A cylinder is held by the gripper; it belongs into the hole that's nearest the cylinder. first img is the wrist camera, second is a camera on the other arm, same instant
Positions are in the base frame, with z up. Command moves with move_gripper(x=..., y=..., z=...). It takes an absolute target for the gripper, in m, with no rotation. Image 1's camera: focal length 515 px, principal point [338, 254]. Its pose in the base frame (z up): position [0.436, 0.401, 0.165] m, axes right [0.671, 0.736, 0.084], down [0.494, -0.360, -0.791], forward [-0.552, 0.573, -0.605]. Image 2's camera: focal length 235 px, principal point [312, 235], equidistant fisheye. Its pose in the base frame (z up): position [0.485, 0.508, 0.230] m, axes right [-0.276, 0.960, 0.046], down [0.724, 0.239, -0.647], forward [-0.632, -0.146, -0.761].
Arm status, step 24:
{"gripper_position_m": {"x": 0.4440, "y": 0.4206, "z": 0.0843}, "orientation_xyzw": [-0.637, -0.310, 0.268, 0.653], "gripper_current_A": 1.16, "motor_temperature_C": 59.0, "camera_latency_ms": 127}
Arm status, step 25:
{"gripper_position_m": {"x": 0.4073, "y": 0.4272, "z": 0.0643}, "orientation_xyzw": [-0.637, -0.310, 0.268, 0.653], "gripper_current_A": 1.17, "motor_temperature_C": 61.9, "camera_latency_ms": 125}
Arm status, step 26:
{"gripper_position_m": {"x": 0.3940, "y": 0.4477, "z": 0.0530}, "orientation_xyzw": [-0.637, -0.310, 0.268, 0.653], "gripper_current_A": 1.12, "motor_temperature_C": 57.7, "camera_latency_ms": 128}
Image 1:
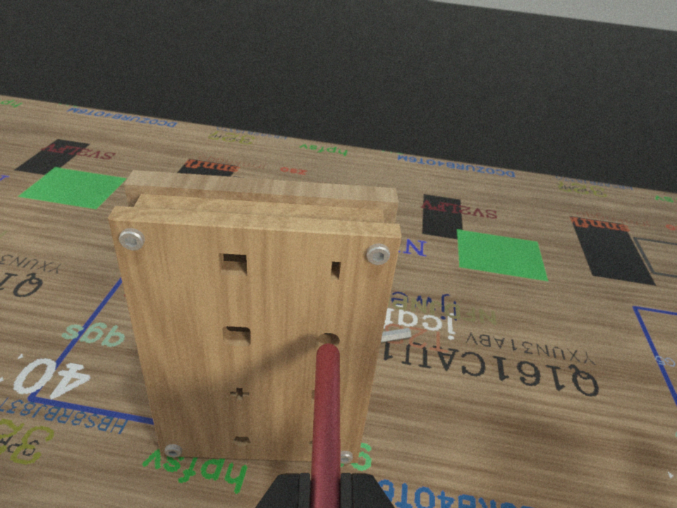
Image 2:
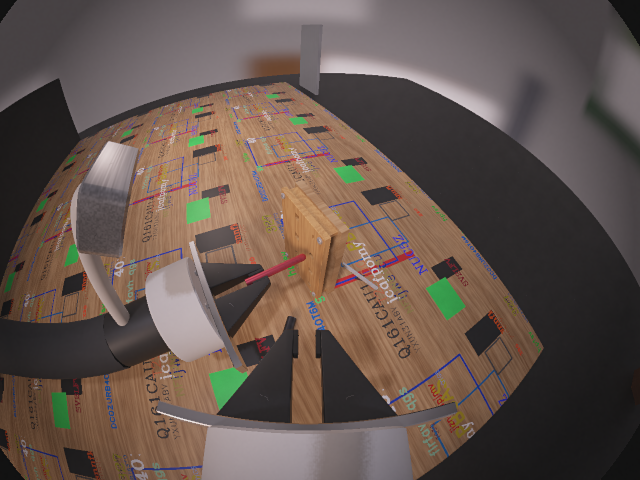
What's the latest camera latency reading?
128 ms
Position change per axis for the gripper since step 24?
{"x": -0.0500, "y": 0.0271, "z": -0.0313}
